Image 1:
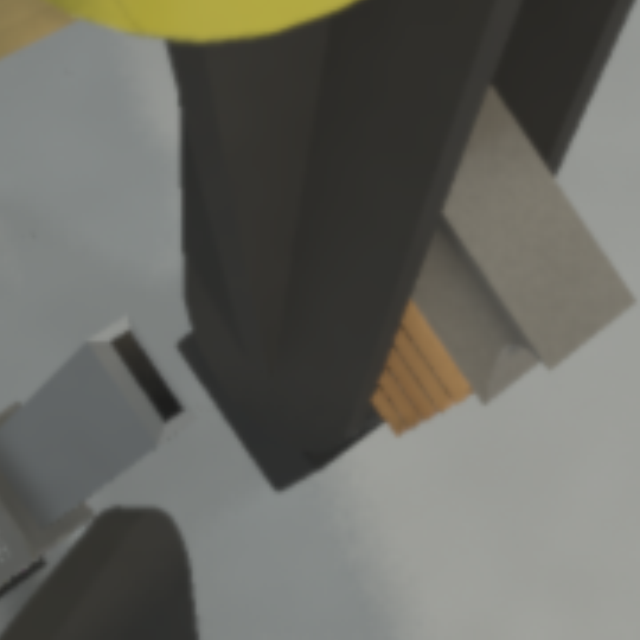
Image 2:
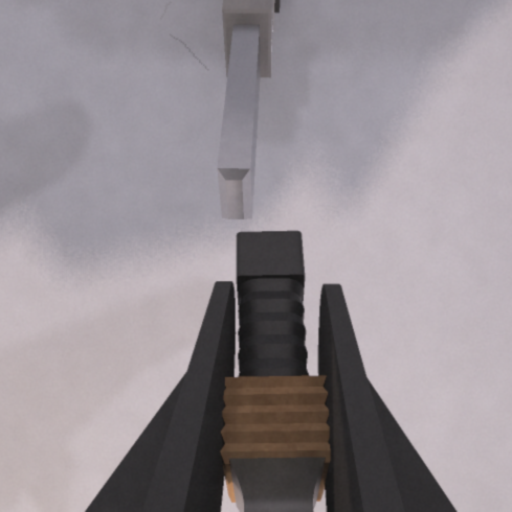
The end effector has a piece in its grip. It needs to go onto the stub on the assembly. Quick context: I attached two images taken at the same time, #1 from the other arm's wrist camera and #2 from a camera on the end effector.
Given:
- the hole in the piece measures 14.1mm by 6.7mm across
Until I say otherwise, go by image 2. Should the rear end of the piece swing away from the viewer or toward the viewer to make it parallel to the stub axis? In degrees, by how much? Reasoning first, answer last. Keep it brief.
If it were straight, the piece would be seen about 54° from end-on
It's seen about 55° from end-on
Its rear end leans 55 - 54 = 1° away from the viewer, so its leading end points toward the viewer
Answer: toward, 1°
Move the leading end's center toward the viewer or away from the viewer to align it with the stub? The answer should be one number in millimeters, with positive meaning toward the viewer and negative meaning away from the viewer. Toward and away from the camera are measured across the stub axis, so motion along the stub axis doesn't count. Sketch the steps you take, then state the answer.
Image 2: leading end at (269, 262), stub at (235, 200)
Image 1: leading end at (261, 394), stub at (147, 376)
Let g be the gap along the axis, d the offset away from image 2's camera, and s the offset to the right in image 2
s ≈ 6.6 mm
In image 2 it looks 10.4 mm out along the axis: 0.75 g + 0.66 d - 0.03 s = 10.4
In image 1 it looks 8.9 mm across the axis (down is positive): 0.99 d + 0.17 s = 8.9
Solving: g = 7.2 mm, d = 7.9 mm
Answer: 7.9
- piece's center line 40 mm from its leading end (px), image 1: (472, 253)
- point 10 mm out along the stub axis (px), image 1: (180, 347)
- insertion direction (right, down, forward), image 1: [-0.53, 0.31, 0.79]
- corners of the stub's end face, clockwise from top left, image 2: (225, 180), (242, 180), (244, 219), (228, 219)
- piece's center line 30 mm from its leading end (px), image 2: (274, 431)
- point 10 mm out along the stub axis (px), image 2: (231, 245)
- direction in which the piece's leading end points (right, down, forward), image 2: [0.00, -0.76, 0.65]
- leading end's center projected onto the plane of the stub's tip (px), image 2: (269, 230)
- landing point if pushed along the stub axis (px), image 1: (235, 412)
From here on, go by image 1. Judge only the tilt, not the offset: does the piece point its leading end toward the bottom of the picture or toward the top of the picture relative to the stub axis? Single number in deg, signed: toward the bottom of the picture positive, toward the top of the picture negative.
2
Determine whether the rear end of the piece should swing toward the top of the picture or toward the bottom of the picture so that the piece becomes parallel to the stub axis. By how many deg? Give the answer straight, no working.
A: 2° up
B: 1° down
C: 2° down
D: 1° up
C
